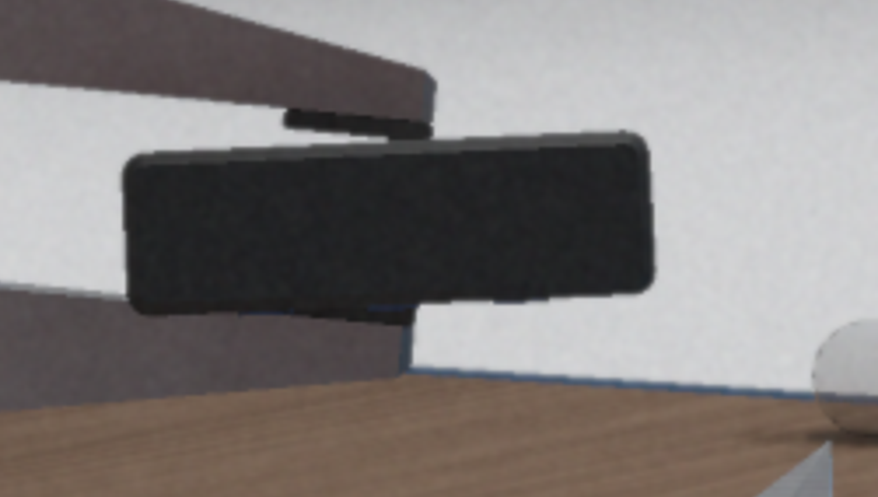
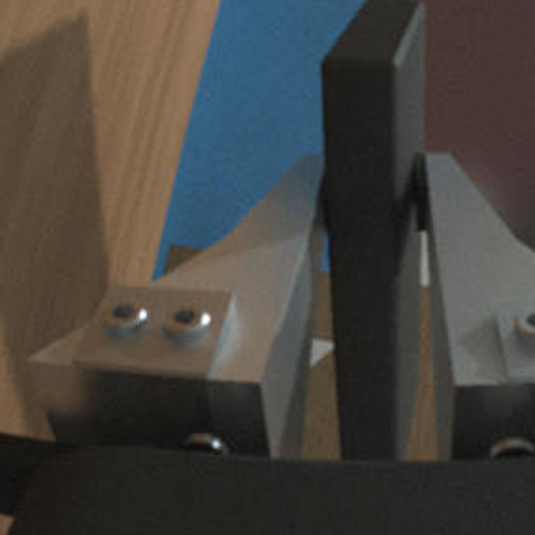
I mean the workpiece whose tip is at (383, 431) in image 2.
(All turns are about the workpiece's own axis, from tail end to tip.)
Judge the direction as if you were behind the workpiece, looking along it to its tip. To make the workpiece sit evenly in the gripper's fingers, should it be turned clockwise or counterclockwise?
Counterclockwise
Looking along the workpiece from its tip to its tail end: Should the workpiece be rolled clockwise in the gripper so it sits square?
Yes
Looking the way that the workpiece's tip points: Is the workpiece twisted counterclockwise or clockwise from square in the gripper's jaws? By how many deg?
8° clockwise
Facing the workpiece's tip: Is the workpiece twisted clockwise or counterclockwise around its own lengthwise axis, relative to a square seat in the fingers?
Counterclockwise
